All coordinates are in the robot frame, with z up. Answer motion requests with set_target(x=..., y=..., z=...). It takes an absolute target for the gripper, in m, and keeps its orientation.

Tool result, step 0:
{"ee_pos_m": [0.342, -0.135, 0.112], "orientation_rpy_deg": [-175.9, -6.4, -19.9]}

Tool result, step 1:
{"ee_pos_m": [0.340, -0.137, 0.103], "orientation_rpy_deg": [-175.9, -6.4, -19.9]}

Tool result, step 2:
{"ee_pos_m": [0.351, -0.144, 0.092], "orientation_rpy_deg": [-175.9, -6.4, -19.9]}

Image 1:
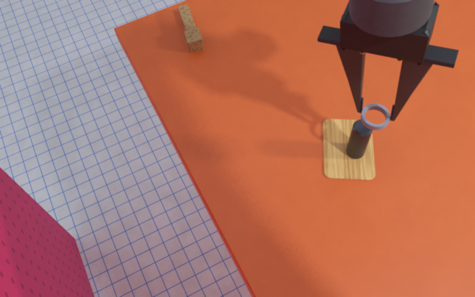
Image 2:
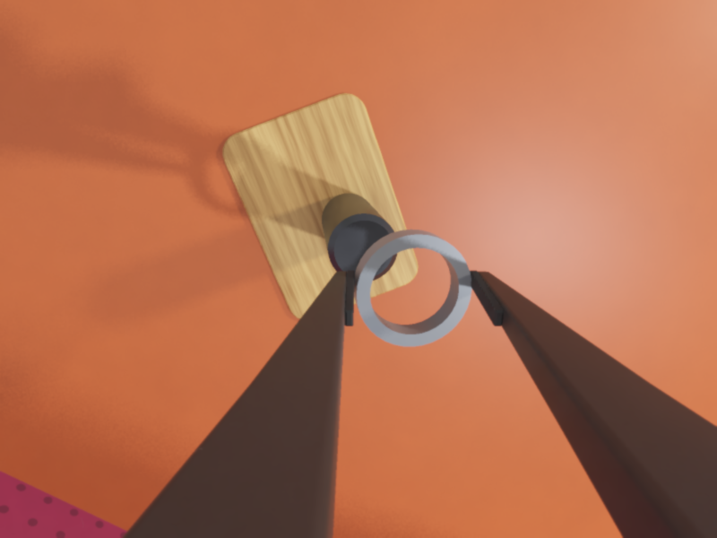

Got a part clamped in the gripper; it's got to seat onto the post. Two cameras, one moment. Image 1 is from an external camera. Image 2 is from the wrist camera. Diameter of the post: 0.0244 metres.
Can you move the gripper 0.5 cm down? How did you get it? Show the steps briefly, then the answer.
Now at [0.351, -0.144, 0.092]
Move by [0.000, 0.000, -0.005]
x: 0.351 + 0.000 = 0.351
y: -0.144 + 0.000 = -0.144
z: 0.092 - 0.005 = 0.087
Answer: set_target(x=0.351, y=-0.144, z=0.087)
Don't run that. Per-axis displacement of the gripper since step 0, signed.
[0.009, -0.009, -0.020]
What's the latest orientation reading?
[-175.9, -6.4, -19.9]
